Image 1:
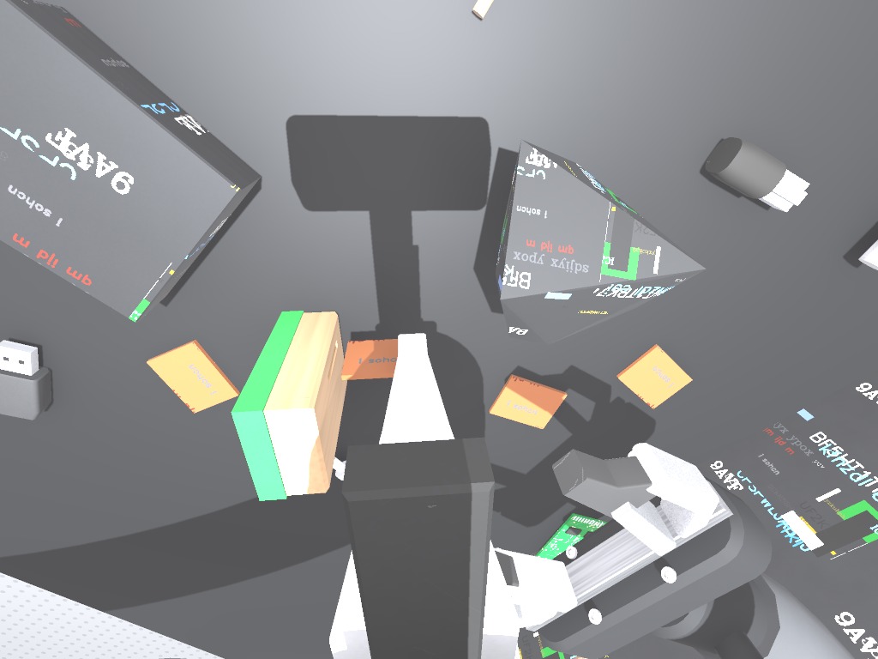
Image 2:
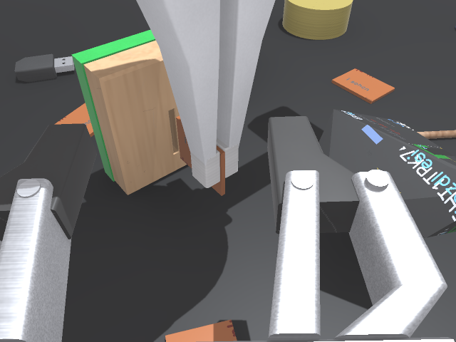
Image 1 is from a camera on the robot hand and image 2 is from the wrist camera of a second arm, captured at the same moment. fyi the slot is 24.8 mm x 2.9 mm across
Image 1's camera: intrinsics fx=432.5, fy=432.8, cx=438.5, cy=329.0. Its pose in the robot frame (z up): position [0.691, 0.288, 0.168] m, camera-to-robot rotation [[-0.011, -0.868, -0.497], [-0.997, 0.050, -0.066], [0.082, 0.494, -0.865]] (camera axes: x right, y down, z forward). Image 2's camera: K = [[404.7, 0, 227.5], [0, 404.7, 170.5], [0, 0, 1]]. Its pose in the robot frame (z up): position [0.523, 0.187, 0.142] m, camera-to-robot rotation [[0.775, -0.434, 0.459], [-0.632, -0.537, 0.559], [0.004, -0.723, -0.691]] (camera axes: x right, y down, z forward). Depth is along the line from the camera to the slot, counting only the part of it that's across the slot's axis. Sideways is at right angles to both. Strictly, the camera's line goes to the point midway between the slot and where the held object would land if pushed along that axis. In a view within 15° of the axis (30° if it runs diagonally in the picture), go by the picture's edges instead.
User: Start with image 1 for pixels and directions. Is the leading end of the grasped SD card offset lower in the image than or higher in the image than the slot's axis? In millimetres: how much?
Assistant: 0.2 mm higher
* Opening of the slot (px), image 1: [333, 360]
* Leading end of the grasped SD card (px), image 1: [344, 359]
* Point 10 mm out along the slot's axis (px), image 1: [359, 359]
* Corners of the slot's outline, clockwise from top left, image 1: [336, 340], [337, 346], [329, 383], [328, 376]
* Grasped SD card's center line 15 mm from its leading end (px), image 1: [383, 357]
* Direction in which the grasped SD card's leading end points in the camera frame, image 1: [-1.00, 0.05, -0.06]
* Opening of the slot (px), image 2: [174, 132]
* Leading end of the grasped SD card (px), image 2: [179, 137]
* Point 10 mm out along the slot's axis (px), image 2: [186, 142]
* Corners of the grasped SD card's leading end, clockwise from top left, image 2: [175, 117], [179, 115], [183, 156], [180, 158]
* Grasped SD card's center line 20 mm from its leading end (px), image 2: [206, 160]
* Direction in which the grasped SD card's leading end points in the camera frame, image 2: [-0.63, -0.53, 0.56]
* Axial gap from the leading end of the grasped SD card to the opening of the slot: 4.5 mm
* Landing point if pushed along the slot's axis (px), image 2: [174, 132]
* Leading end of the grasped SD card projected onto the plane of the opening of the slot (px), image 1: [333, 360]
